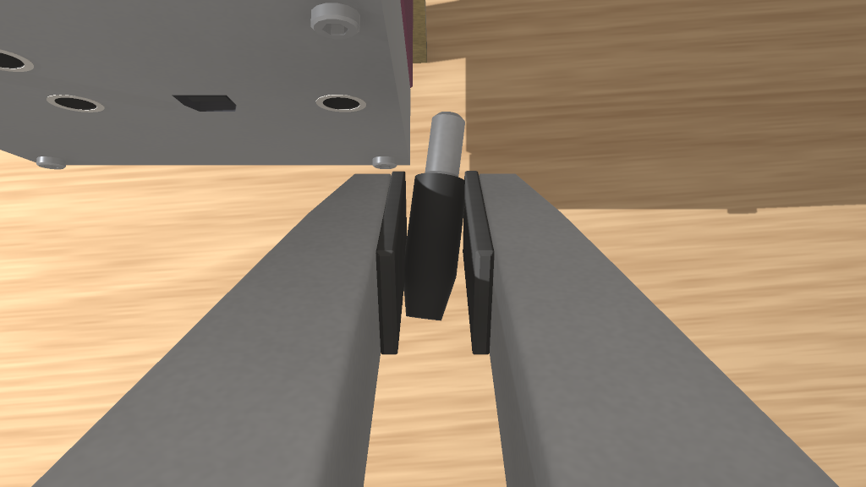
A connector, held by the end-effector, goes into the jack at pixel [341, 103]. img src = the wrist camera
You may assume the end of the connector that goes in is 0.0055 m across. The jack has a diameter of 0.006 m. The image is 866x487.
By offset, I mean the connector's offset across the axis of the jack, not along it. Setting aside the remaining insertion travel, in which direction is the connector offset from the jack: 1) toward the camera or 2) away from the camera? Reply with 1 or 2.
1

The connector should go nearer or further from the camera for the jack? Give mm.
Further, 1.2 mm.

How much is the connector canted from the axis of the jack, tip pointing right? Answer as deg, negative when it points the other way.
7

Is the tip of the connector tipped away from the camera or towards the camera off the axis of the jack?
Away

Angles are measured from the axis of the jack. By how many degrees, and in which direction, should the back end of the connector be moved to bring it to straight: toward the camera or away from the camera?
2°, away from the camera

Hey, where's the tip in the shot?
[449, 115]

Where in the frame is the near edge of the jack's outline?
[339, 97]

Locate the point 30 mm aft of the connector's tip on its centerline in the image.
[426, 297]

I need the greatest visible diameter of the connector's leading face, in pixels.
23 px

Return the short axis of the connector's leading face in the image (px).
9 px

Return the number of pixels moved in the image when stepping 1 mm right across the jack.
6.1

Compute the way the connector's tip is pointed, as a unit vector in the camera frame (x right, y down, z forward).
[0.12, -0.98, 0.15]

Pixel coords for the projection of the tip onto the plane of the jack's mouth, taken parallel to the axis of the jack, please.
[449, 103]
